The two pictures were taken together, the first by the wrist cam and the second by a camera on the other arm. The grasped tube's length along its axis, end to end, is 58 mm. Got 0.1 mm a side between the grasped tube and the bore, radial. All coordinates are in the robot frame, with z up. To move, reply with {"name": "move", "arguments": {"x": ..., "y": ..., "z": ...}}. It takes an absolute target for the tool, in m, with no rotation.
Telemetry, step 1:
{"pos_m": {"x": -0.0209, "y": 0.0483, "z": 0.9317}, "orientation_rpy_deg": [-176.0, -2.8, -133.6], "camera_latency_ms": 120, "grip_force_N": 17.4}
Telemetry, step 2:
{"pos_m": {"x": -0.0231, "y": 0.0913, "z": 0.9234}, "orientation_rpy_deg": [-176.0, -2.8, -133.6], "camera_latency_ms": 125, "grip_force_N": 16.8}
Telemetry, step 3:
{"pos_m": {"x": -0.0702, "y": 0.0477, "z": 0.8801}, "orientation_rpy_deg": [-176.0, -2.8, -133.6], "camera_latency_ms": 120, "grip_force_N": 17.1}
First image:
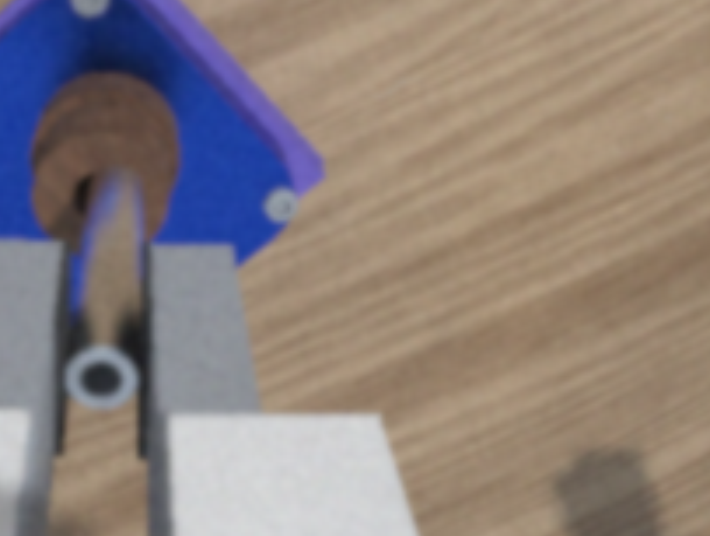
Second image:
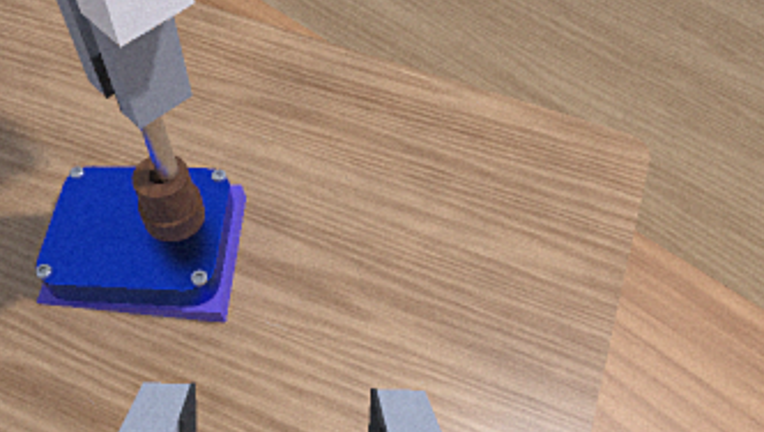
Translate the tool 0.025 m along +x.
{"name": "move", "arguments": {"x": -0.0452, "y": 0.0477, "z": 0.8801}}

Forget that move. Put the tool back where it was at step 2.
{"name": "move", "arguments": {"x": -0.0231, "y": 0.0913, "z": 0.9234}}
